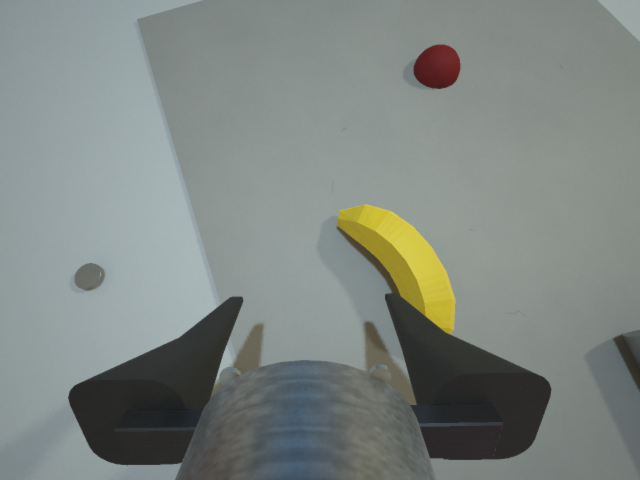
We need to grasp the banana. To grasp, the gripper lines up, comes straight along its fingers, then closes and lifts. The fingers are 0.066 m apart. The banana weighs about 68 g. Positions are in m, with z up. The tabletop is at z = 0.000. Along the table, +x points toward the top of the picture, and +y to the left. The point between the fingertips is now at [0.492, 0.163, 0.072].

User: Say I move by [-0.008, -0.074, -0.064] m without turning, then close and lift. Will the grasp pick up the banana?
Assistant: Yes
